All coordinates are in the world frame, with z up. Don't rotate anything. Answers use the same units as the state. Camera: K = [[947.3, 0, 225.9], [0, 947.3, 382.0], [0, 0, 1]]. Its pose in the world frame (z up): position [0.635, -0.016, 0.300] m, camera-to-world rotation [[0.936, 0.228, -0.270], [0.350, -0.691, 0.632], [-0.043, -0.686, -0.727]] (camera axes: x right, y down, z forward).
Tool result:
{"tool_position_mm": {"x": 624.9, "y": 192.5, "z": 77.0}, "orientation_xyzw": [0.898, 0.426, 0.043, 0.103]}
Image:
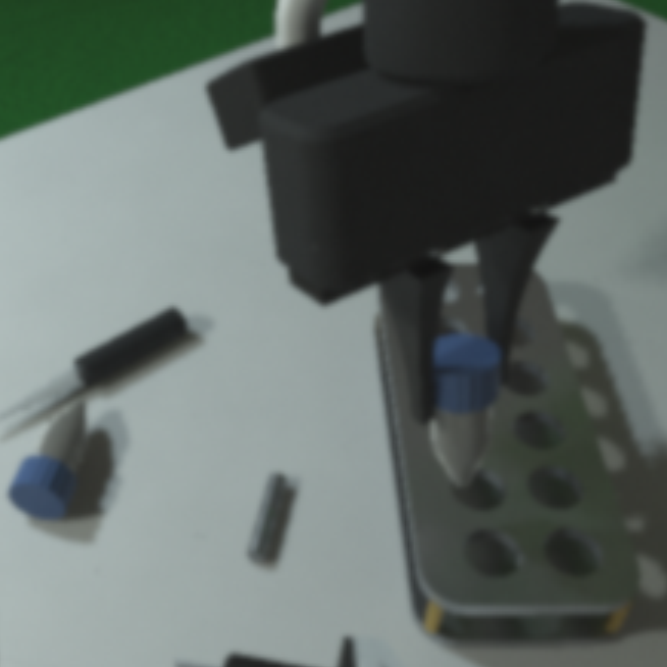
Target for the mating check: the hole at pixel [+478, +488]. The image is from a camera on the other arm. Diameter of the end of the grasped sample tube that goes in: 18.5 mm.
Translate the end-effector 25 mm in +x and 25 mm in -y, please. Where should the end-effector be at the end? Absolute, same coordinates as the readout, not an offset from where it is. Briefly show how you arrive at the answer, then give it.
Now at {"x": 624.9, "y": 192.5, "z": 77.0}
Move by {"x": 25.0, "y": -25.0, "z": 0.0}
x: 624.9 + 25.0 = 649.9
y: 192.5 - 25.0 = 167.5
z: 77.0 + 0.0 = 77.0
Final answer: {"x": 649.9, "y": 167.5, "z": 77.0}
